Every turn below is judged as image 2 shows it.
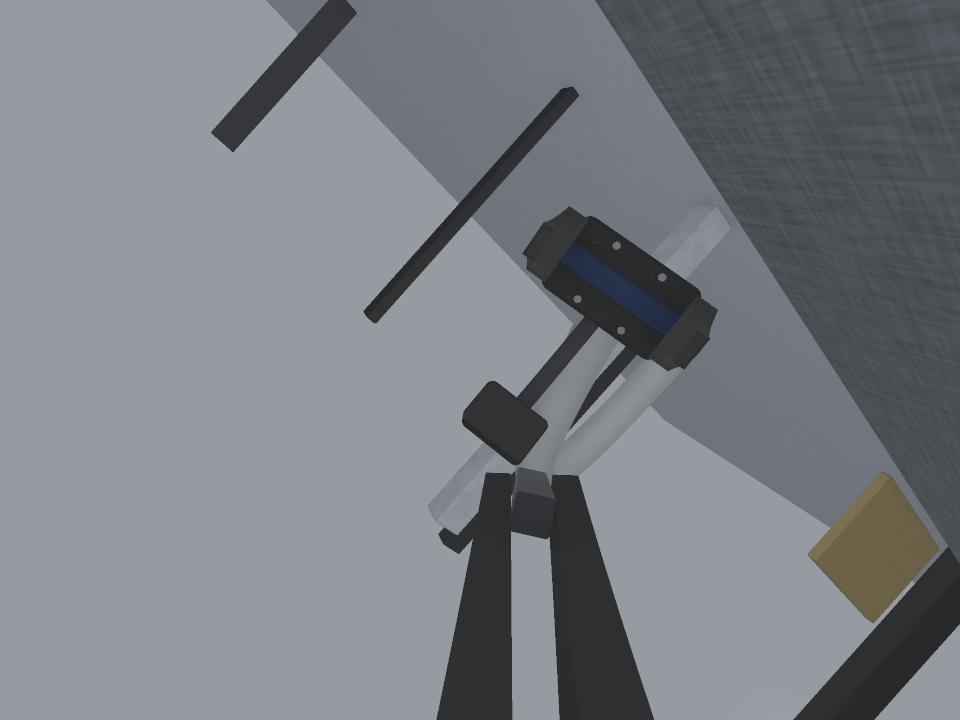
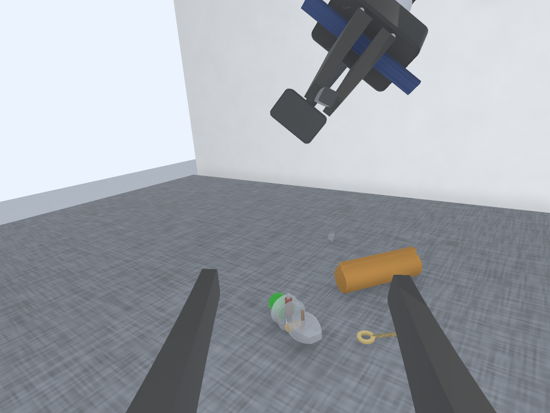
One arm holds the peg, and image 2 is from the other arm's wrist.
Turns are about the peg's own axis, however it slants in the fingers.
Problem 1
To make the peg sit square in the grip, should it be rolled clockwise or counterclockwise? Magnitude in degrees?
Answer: Clockwise, 10°
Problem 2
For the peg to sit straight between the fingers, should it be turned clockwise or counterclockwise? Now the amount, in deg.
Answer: Clockwise, 10°
